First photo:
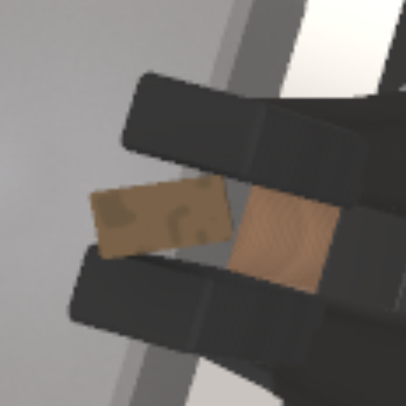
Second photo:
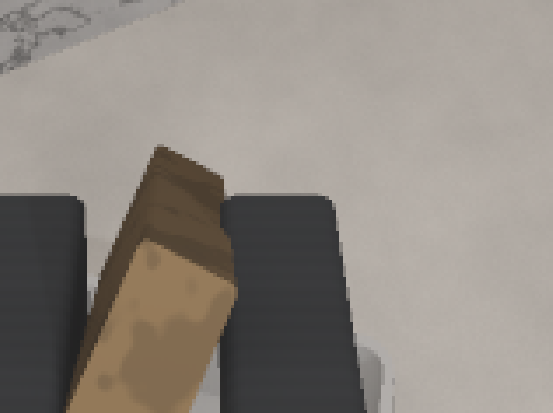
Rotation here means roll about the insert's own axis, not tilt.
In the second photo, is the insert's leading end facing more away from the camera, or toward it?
Away
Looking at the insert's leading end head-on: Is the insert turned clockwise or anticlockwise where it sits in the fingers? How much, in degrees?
Anticlockwise, 25 degrees
